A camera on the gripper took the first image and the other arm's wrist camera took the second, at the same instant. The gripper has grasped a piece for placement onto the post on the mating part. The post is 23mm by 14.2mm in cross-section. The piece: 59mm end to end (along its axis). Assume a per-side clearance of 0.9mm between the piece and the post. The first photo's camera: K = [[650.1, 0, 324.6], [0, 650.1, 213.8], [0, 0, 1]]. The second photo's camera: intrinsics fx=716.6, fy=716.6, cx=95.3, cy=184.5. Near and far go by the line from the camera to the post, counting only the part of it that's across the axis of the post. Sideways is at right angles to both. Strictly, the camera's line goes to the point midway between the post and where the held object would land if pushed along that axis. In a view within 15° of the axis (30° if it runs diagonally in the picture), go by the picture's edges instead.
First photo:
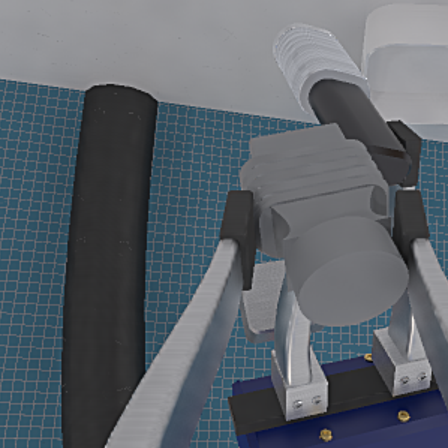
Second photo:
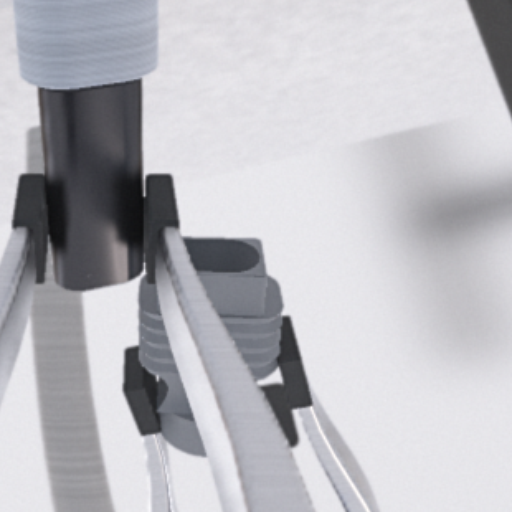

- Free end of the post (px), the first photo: (381, 169)
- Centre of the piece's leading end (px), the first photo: (295, 155)
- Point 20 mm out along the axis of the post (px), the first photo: (404, 205)
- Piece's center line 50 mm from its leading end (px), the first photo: (343, 264)
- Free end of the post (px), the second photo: (98, 276)
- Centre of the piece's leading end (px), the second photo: (210, 254)
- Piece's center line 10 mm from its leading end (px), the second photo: (209, 286)
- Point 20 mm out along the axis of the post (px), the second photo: (101, 339)
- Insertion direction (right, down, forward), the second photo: [-0.04, -0.89, -0.46]
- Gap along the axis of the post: 0.3 mm
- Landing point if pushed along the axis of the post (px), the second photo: (210, 253)
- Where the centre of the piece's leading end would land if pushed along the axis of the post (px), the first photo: (295, 155)

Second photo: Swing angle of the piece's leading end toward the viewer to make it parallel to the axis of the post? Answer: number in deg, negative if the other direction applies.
+1

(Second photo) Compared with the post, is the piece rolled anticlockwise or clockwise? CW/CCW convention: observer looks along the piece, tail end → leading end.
Anticlockwise

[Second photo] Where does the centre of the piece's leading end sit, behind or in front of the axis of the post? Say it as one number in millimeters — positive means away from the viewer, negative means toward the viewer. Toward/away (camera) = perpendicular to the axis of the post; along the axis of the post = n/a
+10.4
